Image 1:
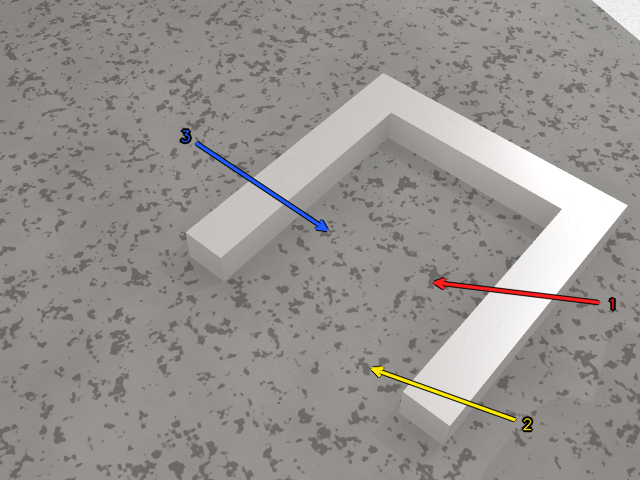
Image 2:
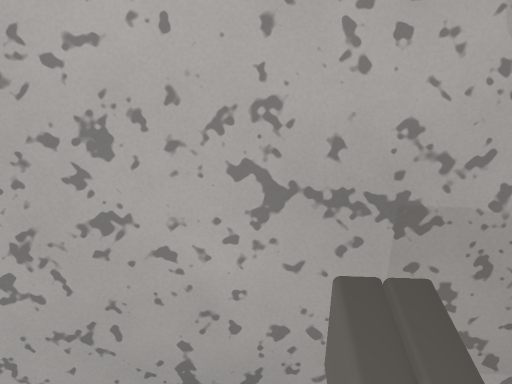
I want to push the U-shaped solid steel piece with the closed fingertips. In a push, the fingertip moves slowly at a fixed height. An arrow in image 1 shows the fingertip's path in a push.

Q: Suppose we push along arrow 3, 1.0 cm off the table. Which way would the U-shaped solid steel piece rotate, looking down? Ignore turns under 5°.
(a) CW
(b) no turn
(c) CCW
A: c

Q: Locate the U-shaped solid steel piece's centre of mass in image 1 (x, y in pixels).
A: (428, 211)
